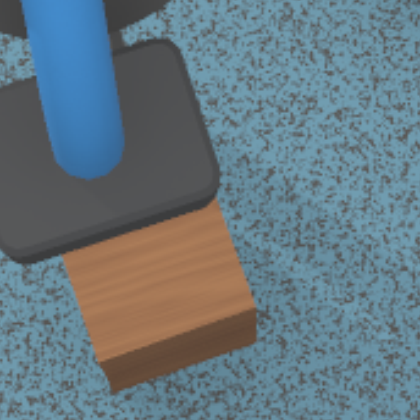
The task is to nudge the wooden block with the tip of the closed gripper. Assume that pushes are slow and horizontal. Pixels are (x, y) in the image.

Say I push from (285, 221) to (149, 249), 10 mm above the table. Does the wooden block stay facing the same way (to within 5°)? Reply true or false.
false
